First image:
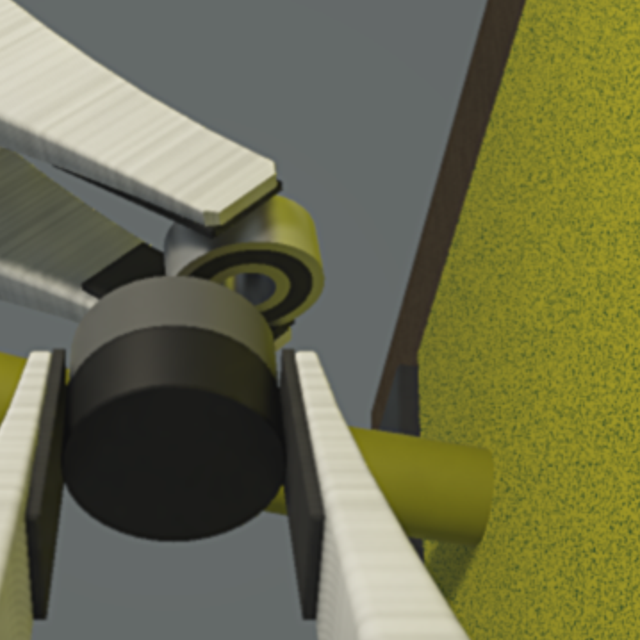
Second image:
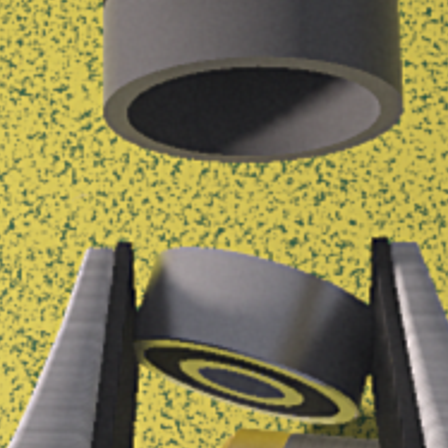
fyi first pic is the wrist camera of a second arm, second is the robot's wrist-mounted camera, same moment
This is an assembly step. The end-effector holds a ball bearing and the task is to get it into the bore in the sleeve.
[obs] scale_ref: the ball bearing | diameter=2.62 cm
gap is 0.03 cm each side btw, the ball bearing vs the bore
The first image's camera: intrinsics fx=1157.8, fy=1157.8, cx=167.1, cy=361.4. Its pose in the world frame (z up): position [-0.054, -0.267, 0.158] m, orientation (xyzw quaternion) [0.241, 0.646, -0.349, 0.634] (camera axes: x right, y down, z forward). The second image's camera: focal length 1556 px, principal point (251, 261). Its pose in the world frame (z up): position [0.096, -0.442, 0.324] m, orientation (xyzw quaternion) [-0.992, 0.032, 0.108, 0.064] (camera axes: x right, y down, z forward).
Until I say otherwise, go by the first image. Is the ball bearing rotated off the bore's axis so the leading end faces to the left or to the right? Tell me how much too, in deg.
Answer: 4° right

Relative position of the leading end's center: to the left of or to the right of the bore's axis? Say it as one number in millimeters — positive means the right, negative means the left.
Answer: 12

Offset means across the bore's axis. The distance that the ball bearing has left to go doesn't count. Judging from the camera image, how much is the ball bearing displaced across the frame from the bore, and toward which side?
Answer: 12 mm toward the right

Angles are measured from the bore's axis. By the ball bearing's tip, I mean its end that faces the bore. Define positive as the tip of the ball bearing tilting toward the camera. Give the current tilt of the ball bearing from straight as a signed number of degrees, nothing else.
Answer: -17

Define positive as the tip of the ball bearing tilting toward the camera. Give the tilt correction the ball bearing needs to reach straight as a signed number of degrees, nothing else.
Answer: 17

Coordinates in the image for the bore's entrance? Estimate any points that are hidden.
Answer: (173, 358)

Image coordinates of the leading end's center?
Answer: (246, 290)

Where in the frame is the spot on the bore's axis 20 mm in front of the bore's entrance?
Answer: (172, 280)

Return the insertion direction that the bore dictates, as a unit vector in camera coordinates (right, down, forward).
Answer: [0.00, 0.65, -0.76]

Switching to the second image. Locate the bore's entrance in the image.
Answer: (253, 114)

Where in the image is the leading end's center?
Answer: (267, 295)

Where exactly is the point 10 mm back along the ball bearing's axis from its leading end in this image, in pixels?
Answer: (242, 379)

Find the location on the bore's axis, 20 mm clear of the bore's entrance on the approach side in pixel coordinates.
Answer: (257, 298)

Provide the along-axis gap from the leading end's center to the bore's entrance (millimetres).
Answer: 17

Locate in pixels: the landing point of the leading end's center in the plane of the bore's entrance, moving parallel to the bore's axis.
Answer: (264, 152)

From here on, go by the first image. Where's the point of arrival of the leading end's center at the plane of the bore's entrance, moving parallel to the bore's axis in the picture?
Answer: (252, 355)
